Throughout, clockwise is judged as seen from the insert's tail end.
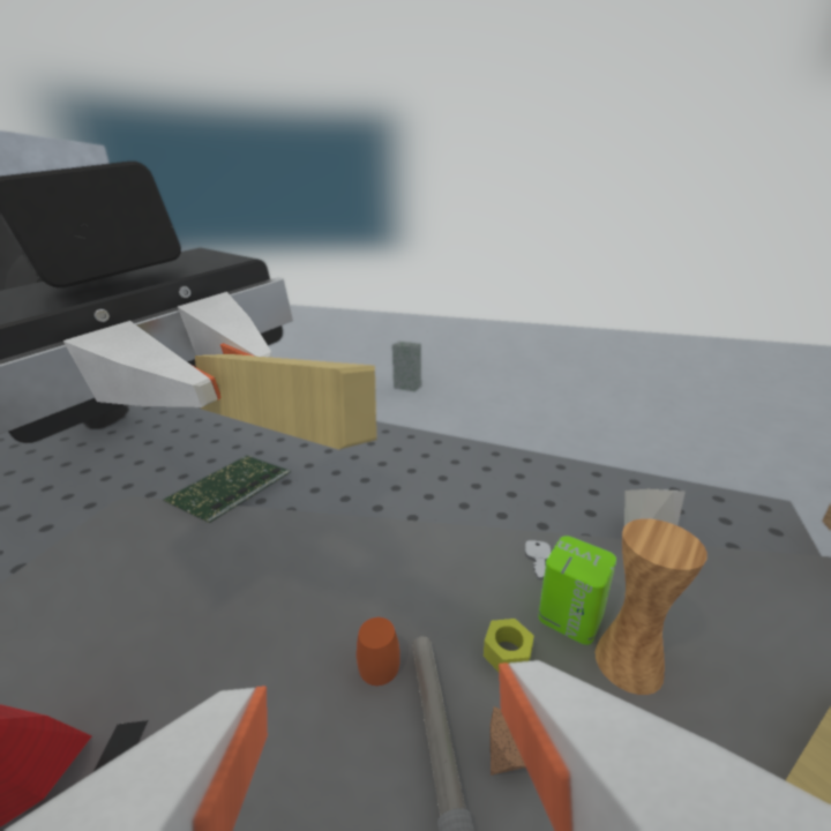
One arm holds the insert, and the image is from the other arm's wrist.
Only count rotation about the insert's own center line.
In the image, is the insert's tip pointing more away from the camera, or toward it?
Toward
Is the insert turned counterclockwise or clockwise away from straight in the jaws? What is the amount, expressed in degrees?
Counterclockwise, 18.9°
